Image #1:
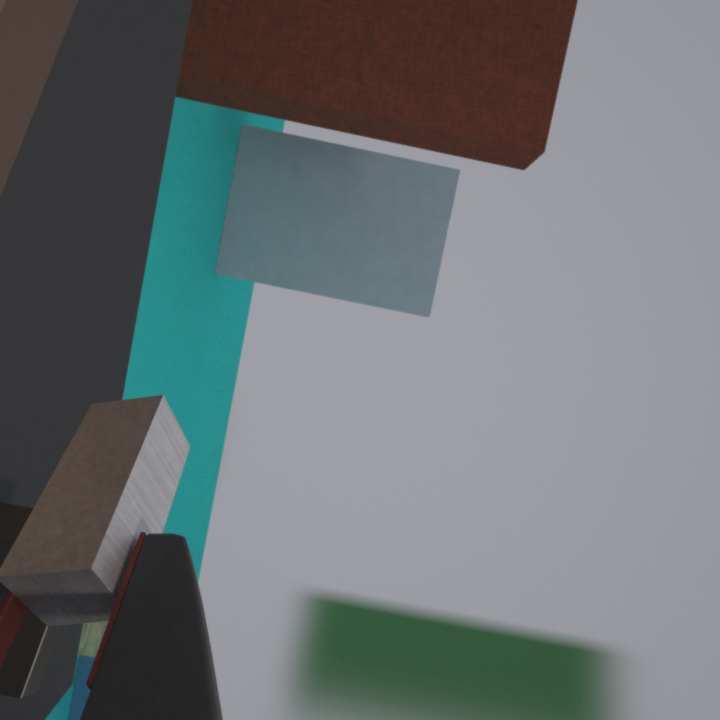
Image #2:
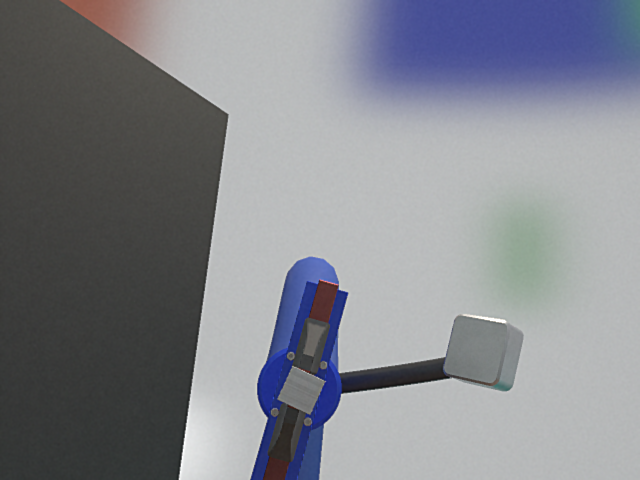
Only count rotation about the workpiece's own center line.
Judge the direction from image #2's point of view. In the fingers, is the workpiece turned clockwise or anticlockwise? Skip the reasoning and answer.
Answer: Clockwise

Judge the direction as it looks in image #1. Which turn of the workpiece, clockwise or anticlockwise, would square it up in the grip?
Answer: Clockwise

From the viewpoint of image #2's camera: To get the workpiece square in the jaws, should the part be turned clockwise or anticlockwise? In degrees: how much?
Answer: 9° anticlockwise
